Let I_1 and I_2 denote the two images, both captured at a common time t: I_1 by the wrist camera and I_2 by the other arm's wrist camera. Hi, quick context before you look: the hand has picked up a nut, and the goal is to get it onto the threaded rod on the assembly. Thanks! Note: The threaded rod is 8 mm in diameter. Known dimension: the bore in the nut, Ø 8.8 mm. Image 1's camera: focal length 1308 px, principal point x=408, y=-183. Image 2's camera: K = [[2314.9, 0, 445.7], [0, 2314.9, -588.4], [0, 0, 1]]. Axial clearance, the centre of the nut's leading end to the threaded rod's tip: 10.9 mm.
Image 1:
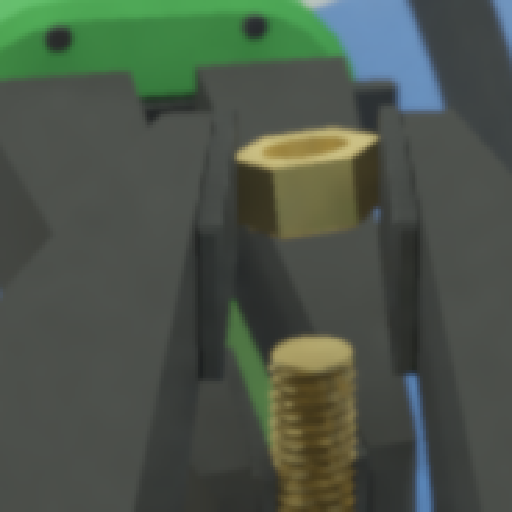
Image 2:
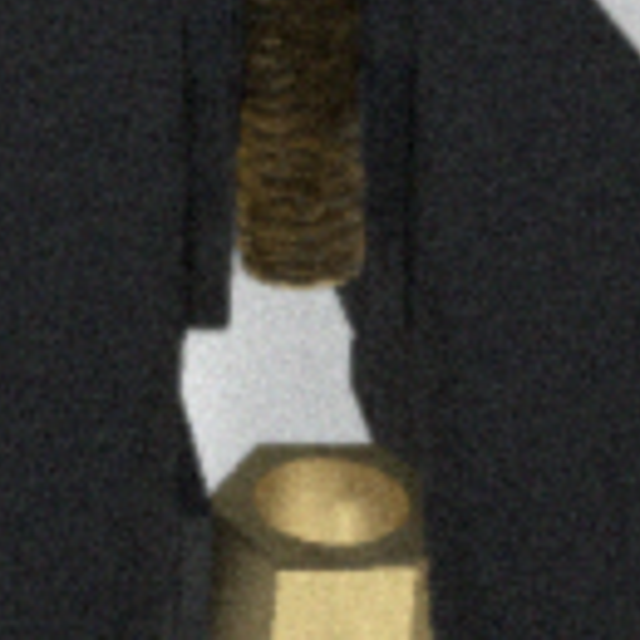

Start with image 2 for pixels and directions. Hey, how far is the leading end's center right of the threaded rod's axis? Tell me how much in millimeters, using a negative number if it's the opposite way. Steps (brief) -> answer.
Leading end at x=331, y=499, threaded rod at x=303, y=261
Gap along the axis ≈ 10.9 mm
Pushed straight on, it lands at x=330, y=312
Its miss has a component of 26.0 px right
Scale that way ≈ 17.62 px/mm
Offset = 26.0 / 17.62 = 1.5 mm
Final answer: 1.5
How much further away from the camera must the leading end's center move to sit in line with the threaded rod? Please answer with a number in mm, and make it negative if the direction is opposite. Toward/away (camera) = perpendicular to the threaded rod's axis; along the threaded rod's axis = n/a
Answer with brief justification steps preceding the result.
Leading end at x=331, y=499, threaded rod at x=303, y=261
Gap along the axis ≈ 10.9 mm
Pushed straight on, it lands at x=330, y=312
Its miss has a component of 52.2 px toward the camera
Scale that way ≈ 8.15 px/mm
Offset = 52.2 / 8.15 = 6.4 mm
Final answer: 6.4
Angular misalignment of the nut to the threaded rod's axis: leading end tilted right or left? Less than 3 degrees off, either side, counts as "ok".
right
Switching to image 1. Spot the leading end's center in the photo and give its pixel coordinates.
x=312, y=215
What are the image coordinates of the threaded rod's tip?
x=313, y=351
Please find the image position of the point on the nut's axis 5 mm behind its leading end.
x=307, y=165
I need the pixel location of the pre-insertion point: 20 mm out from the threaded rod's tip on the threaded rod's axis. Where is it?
x=312, y=138
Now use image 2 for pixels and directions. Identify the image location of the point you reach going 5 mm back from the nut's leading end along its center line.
x=323, y=585
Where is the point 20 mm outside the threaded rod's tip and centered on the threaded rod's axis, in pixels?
x=306, y=588
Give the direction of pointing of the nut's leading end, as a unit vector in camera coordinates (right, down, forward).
[0.09, -0.99, -0.06]
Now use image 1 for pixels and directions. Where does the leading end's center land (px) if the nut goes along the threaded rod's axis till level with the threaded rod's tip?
x=312, y=326
